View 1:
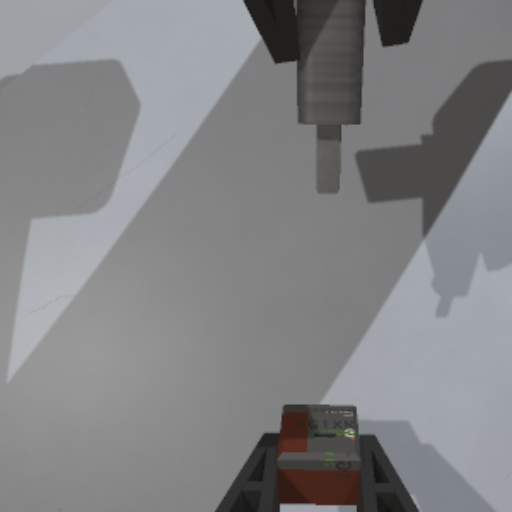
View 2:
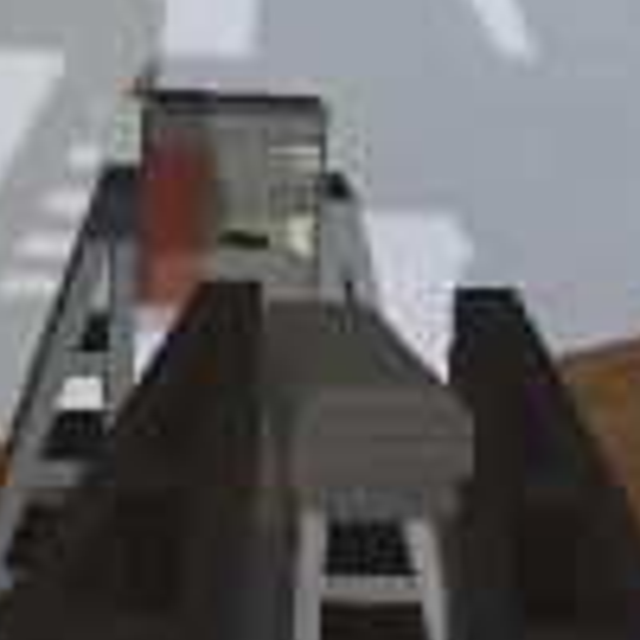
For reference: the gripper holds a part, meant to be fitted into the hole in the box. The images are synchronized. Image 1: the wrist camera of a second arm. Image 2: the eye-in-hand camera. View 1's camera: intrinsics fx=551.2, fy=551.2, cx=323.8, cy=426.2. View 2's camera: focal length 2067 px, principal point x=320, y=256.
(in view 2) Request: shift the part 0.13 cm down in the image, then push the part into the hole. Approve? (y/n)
Yes. It's already straight, so go ahead.

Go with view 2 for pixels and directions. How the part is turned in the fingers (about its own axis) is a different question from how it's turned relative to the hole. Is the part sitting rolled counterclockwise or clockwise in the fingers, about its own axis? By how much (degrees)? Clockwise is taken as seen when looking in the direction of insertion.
Unclear from this view: probably between 6 degrees clockwise and 32 degrees counterclockwise. A closer look or another angle would help.
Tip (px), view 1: x=327, y=193
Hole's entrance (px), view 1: x=324, y=435
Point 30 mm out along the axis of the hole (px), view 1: x=327, y=336
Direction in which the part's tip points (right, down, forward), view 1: [-0.01, 0.83, 0.55]
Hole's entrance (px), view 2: x=245, y=240
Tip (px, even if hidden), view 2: x=299, y=328
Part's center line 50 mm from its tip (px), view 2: x=376, y=444
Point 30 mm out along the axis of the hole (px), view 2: x=269, y=282
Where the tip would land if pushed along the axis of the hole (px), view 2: x=242, y=229
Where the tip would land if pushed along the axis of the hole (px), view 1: x=323, y=432

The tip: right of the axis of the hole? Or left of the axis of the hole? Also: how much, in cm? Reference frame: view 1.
Left, 0.05 cm
